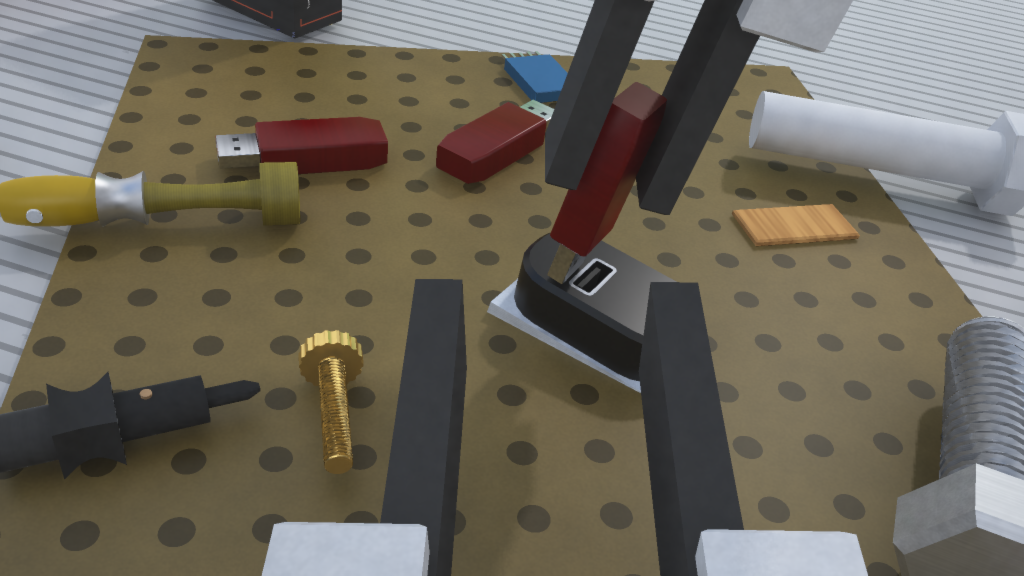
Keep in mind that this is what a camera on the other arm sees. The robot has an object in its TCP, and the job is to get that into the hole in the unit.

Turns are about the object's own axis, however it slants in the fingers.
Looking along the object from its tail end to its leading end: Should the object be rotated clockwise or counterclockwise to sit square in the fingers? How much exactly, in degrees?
Counterclockwise, 29°
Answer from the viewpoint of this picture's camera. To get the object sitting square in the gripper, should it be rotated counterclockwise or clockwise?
Counterclockwise
